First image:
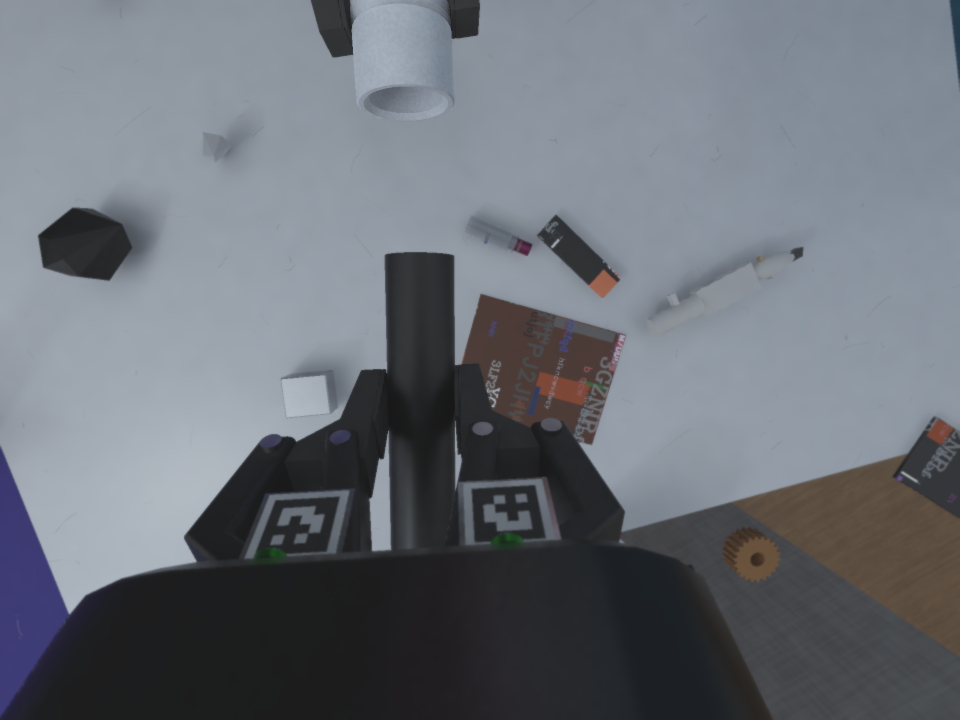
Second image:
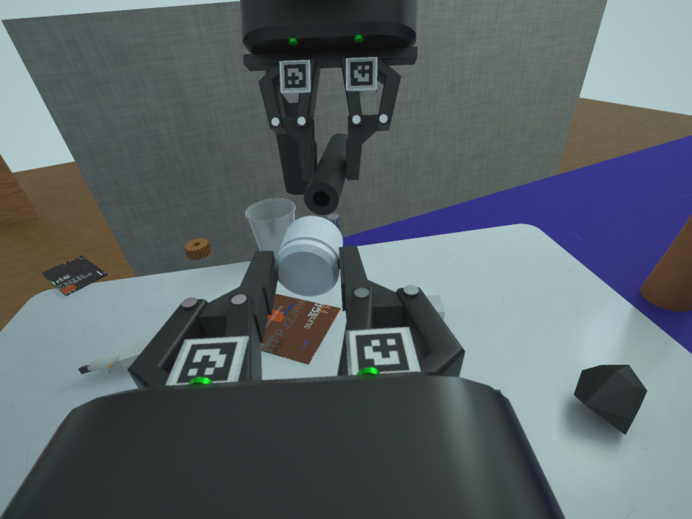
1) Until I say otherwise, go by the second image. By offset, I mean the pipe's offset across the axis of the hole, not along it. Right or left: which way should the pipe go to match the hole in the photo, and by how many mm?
Right, 2 mm
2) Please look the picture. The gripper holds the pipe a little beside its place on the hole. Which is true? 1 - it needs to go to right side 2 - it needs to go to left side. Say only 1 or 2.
1
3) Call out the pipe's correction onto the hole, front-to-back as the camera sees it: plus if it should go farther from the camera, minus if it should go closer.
+1 mm
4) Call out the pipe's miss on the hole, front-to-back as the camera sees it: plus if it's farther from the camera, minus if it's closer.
-1 mm
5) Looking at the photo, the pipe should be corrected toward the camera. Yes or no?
No
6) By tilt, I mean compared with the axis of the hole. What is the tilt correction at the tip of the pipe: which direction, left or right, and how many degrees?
Right, 2°
